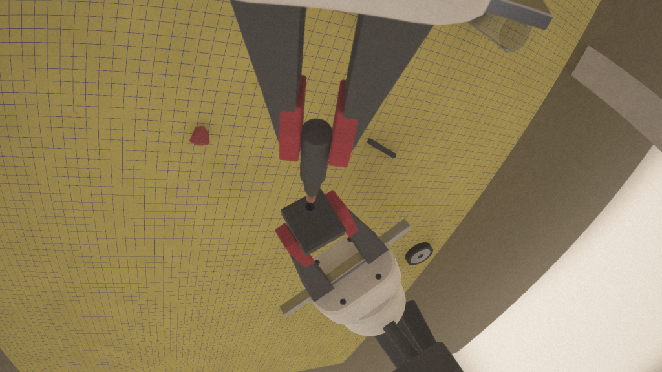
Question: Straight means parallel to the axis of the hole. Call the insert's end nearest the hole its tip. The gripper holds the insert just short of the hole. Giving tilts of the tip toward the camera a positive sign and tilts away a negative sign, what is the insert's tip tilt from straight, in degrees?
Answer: +7°

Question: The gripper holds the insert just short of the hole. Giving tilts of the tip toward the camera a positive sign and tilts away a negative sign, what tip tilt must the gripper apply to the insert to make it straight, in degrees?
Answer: -7°
